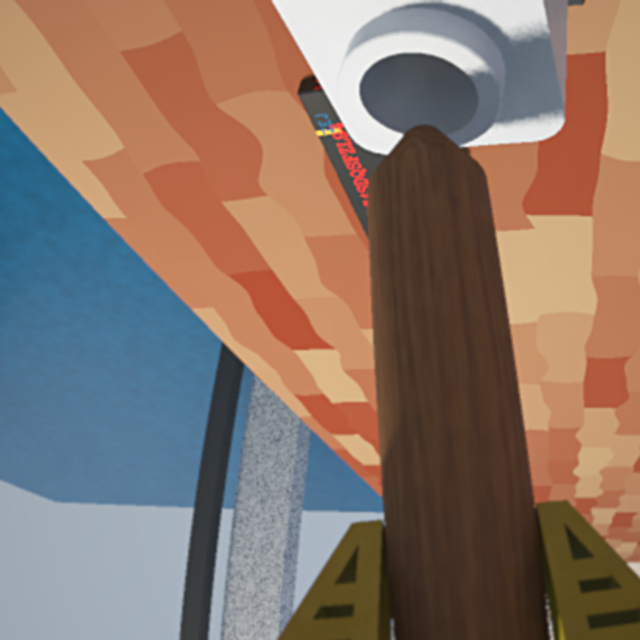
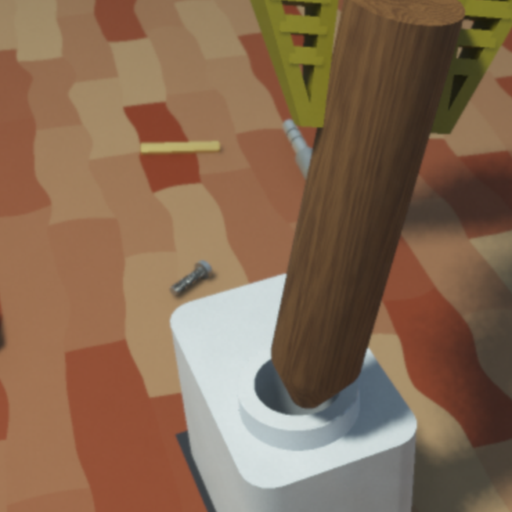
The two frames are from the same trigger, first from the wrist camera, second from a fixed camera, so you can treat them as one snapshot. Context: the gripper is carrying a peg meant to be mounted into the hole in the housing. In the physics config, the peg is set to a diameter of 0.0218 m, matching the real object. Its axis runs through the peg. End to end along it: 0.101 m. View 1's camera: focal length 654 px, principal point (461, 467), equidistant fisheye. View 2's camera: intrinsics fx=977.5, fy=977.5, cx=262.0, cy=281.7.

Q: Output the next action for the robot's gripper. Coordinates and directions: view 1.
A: Tilt the peg's tail end 12° to the left and 3° further from the camera, pivoting on its tip. Shift the peg 3 mm to the left and 8 mm nearer to the camera. Then slide it straight in.
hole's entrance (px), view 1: (418, 97)
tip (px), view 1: (422, 138)
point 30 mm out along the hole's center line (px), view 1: (390, 221)
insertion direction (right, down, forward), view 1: [0.11, -0.96, 0.26]
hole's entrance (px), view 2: (298, 382)
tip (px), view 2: (306, 397)
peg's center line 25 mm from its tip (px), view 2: (325, 319)
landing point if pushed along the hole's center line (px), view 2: (306, 406)
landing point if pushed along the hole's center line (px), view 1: (424, 127)
